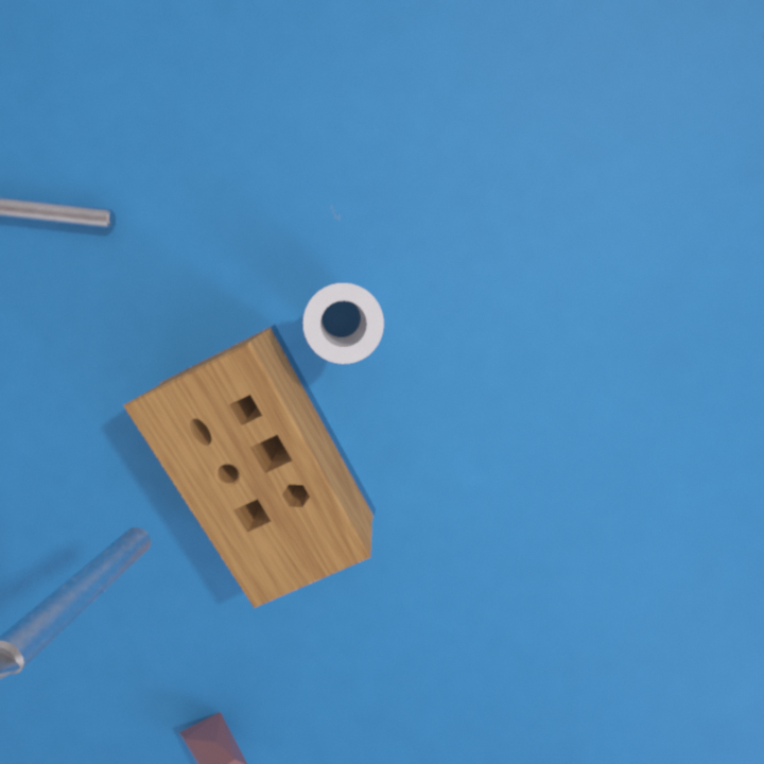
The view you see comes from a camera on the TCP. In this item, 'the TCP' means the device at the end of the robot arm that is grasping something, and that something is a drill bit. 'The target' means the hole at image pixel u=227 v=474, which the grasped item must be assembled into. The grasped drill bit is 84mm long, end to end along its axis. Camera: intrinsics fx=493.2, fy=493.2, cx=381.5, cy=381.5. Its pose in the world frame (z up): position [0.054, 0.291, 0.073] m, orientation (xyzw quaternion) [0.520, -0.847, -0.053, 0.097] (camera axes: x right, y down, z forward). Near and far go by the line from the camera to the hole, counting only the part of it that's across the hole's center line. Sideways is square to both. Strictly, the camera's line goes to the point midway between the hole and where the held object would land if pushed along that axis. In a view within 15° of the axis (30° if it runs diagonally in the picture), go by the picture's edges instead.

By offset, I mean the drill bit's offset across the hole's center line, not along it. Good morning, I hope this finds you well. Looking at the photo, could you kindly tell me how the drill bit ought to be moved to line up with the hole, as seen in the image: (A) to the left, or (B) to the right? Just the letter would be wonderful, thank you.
B
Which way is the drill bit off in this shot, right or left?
It's off to the left.
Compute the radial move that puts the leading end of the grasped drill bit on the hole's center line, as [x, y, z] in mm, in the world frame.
[-6.5, -5.2, 0.6]
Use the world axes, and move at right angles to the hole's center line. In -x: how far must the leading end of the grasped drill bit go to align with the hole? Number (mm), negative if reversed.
6.5
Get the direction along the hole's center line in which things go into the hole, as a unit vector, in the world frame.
[0.00, -0.12, -0.99]
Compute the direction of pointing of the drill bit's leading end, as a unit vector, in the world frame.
[-0.07, -0.23, -0.97]
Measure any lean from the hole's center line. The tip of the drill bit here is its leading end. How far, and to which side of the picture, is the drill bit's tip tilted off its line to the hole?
6° to the right
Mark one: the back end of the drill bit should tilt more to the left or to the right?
right
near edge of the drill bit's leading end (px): (145, 530)
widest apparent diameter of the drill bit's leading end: 22 px
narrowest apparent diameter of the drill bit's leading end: 18 px
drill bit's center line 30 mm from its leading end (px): (39, 627)
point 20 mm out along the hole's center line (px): (205, 504)
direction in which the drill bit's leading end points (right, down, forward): [0.13, -0.23, 0.96]
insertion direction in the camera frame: [0.00, -0.24, 0.97]
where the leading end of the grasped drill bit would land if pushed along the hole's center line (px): (203, 464)
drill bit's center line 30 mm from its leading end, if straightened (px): (60, 630)
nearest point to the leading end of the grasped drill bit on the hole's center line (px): (172, 551)
